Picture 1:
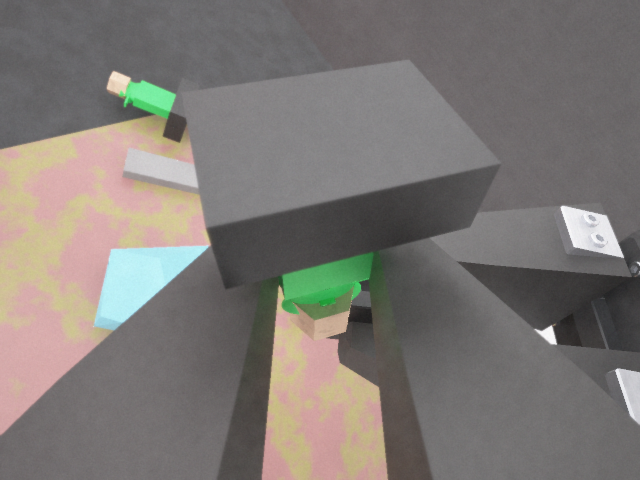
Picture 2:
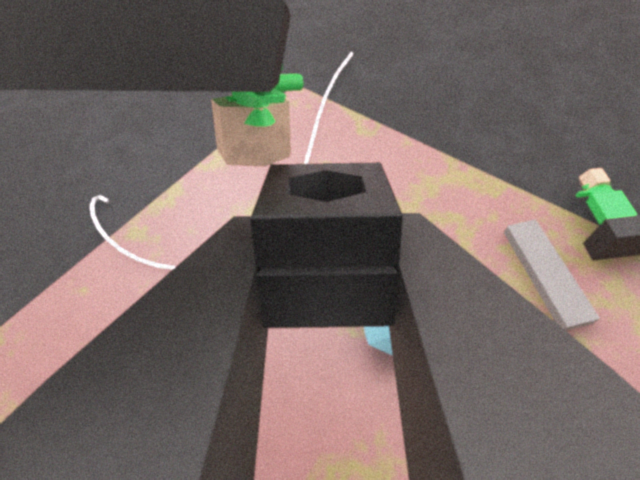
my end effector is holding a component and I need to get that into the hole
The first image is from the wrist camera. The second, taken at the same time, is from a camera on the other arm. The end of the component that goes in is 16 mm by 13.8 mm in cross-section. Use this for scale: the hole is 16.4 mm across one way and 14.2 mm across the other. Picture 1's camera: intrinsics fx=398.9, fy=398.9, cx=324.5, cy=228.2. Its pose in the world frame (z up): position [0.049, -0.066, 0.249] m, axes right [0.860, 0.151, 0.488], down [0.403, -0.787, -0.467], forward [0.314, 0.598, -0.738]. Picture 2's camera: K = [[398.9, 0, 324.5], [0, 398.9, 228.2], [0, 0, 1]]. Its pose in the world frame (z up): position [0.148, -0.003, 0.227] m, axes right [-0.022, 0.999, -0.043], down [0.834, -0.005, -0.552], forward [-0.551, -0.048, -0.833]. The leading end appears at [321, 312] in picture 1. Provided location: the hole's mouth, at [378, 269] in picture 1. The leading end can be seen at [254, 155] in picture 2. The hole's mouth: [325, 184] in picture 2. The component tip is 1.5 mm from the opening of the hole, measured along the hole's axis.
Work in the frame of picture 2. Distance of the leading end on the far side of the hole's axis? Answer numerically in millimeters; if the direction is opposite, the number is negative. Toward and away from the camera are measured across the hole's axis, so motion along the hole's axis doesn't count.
+15.5

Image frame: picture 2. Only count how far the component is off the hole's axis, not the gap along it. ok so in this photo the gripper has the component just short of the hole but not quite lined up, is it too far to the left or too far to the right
too far to the left

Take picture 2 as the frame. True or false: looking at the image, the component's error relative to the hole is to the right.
False

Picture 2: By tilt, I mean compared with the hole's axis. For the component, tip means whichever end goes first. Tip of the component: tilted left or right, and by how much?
Left by 2°

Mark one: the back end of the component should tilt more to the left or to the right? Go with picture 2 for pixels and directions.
left

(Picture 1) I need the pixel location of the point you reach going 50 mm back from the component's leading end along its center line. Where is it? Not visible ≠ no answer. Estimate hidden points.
[328, 159]

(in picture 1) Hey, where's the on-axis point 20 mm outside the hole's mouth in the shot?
[388, 224]

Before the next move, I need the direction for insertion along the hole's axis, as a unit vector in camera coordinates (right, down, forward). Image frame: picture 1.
[-0.01, 0.61, 0.79]

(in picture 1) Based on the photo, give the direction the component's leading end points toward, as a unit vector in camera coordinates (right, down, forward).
[-0.03, 0.63, 0.77]

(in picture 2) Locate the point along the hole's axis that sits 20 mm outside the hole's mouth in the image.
[323, 68]

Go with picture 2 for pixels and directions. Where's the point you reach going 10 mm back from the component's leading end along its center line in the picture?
[250, 107]

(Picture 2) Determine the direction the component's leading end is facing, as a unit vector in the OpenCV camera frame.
[-0.01, 0.88, 0.47]

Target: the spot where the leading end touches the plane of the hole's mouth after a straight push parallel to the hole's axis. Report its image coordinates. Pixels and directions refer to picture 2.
[254, 162]

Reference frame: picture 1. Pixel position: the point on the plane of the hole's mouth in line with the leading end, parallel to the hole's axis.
[321, 315]

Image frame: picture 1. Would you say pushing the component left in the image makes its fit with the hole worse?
Yes

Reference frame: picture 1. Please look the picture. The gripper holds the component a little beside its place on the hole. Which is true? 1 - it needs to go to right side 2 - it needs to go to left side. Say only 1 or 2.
1
